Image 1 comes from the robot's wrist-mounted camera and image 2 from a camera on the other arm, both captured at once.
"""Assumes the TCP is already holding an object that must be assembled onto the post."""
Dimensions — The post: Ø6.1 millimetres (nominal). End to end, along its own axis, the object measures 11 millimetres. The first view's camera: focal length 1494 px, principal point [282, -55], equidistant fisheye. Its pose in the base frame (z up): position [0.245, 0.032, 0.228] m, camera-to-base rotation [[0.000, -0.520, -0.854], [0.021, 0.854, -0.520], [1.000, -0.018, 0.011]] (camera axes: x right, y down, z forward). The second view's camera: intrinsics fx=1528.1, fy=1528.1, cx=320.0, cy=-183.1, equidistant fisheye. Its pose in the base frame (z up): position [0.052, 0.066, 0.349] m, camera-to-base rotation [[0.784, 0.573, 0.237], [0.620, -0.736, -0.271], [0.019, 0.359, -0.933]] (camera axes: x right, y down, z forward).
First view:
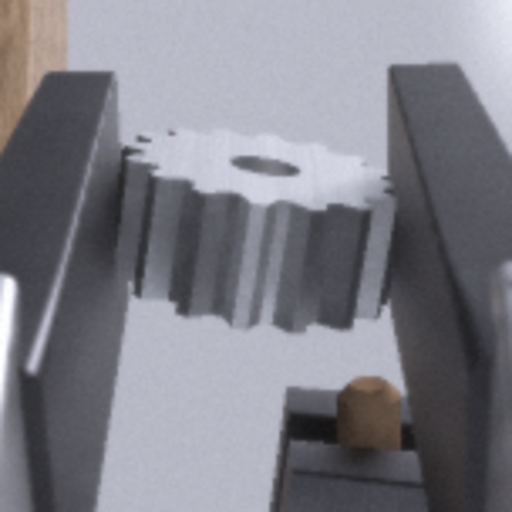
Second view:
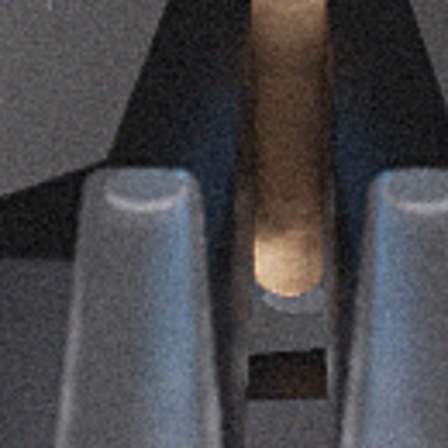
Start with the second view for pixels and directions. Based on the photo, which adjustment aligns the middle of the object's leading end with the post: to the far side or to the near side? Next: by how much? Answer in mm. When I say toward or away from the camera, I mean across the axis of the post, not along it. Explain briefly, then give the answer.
The second view: leading end at [296, 297], post at [288, 283]
The first view: leading end at [247, 281], post at [369, 383]
Let g be the gap along the axis, d the offset away from the second view's camera, and s the offset to the right in the second view
s ≈ 0.7 mm
In the second view it looks 1.4 mm out along the axis: 0.78 g - 0.63 d = 1.4
In the first view it looks -11.2 mm across the axis (right is positive): -1.0 d + 0.07 s = -11.2
Solving: g = 10.9 mm, d = 11.2 mm
=> 11.2 mm to the near side

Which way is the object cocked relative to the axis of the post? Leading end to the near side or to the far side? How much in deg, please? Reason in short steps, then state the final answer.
Leading end at [296, 297]
10 mm back along its center line: [295, 379]
If it were straight, that would be at [296, 369]
The difference has a component of 10.8 px to the near side
At about 6.26 px/mm, that's 10.8 / 6.26 = 1.7 mm
Its back end leans asin(1.7 / 10) = 10° that way, so its leading end points to the far side
=> 10° to the far side

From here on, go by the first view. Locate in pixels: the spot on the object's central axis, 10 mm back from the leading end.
[263, 177]

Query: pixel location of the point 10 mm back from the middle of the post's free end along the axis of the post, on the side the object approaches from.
[368, 284]

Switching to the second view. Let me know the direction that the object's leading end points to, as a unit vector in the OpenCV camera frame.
[0.02, -0.98, -0.20]

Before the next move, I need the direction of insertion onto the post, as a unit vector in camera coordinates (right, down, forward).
[0.01, -0.93, -0.36]

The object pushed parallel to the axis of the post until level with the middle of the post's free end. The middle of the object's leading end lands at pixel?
[296, 212]

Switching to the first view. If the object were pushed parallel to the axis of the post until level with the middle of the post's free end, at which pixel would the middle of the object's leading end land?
[250, 389]

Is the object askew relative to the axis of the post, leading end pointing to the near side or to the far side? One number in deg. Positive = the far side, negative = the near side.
-1

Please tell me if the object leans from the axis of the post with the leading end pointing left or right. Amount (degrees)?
10° left

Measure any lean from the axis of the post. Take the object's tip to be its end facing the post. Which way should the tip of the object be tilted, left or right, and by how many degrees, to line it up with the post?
Right, 10 degrees
